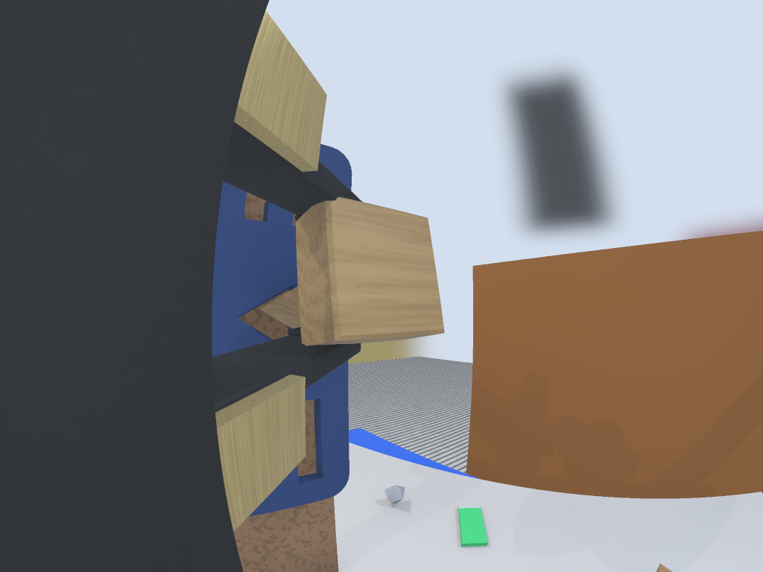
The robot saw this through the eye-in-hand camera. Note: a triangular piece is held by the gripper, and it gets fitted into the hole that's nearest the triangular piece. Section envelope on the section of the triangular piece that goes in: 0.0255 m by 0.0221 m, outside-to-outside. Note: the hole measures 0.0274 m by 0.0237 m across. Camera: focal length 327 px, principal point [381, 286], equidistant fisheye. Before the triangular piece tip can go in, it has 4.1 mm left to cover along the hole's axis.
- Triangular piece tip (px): [294, 309]
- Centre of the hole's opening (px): [276, 318]
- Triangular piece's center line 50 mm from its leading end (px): [363, 279]
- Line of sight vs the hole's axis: 18.9°
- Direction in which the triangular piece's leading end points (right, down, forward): [-0.60, 0.23, 0.76]
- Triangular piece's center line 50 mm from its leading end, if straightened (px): [363, 309]
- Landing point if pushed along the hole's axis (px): [290, 309]
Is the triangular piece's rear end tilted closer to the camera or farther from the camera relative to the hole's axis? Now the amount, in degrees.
Farther, 0.2°
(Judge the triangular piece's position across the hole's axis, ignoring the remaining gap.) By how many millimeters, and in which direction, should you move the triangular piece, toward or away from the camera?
6 mm toward the camera
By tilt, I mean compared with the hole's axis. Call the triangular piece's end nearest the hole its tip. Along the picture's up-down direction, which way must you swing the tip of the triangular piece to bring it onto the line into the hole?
Upward
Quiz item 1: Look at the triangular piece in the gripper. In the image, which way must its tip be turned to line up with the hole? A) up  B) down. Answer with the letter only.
A
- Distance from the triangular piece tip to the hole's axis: 8 mm
